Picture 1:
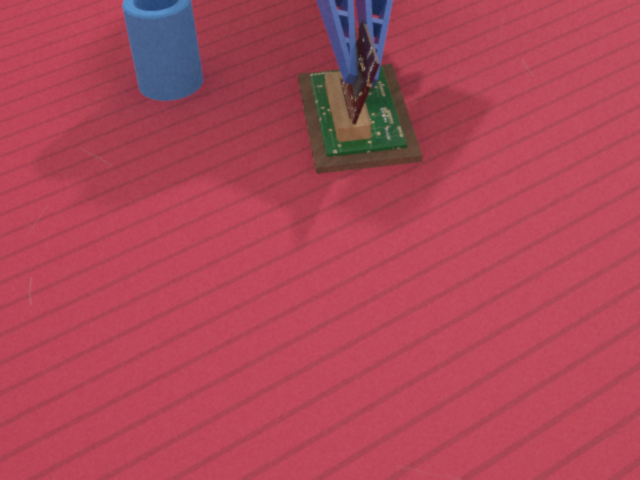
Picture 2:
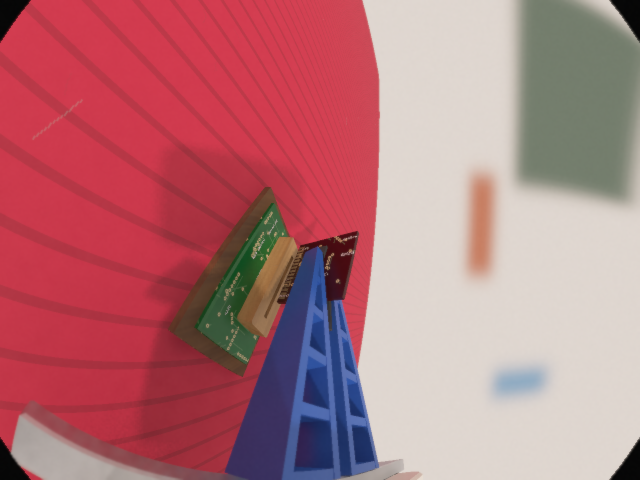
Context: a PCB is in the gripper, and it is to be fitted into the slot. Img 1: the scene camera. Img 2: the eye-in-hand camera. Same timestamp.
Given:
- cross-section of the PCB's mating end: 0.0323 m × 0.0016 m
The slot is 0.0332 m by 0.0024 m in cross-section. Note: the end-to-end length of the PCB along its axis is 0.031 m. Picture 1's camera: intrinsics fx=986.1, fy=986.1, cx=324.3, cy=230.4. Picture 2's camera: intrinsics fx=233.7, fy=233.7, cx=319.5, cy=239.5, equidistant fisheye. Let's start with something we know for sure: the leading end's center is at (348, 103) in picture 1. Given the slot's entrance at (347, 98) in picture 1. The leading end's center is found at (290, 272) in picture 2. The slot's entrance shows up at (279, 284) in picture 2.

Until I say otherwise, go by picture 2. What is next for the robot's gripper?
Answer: Tilt the PCB's tail end 12 deg toward the bottom of the picture and 17 deg away from the viewer, pivoting on its leading end. Move the PCB 6.0 mm toward the bottom of the picture and 4.6 mm toward the viewer. Then push it straight in.
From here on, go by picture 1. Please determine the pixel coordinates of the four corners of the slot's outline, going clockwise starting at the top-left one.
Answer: (339, 78), (344, 78), (355, 118), (349, 119)
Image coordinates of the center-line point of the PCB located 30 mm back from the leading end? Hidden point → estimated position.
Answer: (370, 46)
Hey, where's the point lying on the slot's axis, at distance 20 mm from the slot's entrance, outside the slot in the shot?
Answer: (345, 59)
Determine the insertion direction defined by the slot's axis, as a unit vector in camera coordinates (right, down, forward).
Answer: [0.05, 0.75, 0.66]
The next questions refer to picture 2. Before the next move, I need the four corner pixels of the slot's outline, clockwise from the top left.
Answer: (291, 254), (293, 258), (266, 319), (263, 316)
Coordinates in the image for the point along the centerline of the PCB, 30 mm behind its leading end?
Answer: (348, 262)
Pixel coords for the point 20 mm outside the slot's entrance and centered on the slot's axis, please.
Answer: (323, 290)
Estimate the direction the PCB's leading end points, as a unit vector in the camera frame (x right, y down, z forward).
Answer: [-0.81, 0.21, 0.54]
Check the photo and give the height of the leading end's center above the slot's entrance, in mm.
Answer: 2.0 mm
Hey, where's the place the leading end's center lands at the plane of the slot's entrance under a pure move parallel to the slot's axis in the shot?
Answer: (286, 272)
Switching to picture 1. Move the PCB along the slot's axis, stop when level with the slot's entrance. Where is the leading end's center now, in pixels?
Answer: (348, 107)
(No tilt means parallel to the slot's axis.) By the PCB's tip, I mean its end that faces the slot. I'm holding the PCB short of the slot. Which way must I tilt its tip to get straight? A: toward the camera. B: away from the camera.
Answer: B
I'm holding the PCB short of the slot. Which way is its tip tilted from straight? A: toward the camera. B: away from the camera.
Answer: A
